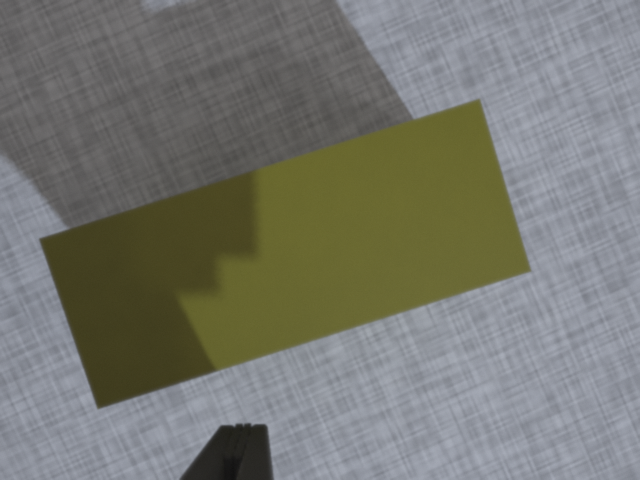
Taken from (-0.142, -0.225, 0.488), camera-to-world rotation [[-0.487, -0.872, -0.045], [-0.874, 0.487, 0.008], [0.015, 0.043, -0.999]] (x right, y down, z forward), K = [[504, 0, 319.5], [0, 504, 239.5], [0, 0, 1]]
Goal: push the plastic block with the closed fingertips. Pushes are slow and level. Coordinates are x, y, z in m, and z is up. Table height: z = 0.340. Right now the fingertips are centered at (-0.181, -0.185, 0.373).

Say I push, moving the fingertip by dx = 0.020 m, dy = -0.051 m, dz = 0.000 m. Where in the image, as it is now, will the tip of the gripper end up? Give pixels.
(395, 265)

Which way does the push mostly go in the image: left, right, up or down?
up

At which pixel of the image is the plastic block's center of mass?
(292, 248)

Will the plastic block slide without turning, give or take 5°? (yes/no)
no

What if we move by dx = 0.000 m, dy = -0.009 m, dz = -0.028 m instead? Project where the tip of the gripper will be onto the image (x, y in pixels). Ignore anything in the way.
(283, 390)
